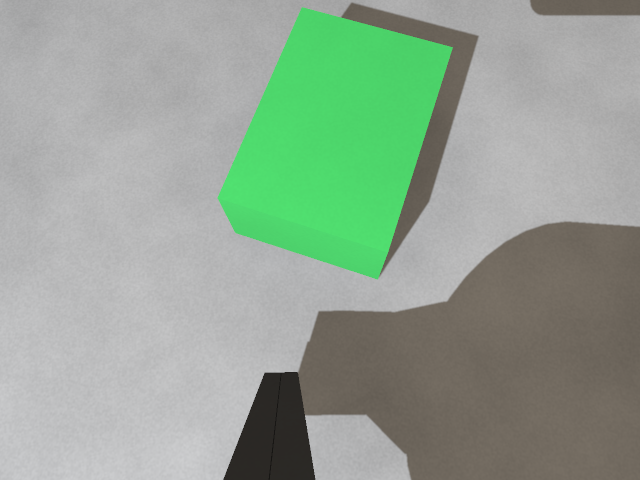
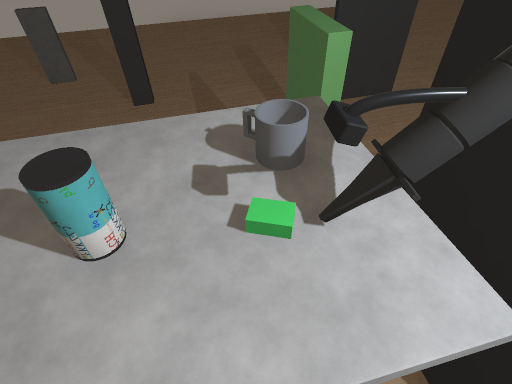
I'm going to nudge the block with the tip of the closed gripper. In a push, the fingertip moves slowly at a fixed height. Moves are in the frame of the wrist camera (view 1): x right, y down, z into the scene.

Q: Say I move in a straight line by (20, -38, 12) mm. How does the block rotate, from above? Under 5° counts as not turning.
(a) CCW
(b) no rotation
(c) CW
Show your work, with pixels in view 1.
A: The push goes from (283, 389) to (366, 224).
In view 1, it goes mostly up.
The center of mass is at (339, 143).
The push's line passes right of the center of mass.
Pushing up, right of the center of mass, turns it counterclockwise.
Answer: a

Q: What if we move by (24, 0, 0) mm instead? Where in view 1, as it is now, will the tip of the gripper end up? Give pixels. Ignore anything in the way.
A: (390, 389)
